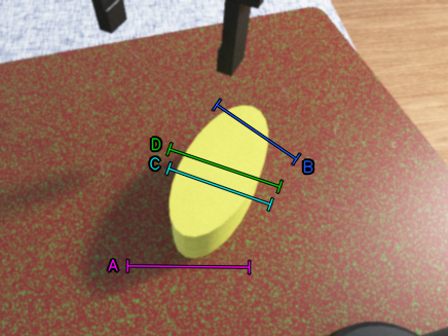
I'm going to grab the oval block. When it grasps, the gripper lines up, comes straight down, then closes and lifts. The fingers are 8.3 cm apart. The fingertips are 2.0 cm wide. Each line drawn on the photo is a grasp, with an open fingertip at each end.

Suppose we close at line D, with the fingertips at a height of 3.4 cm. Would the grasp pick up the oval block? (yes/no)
yes
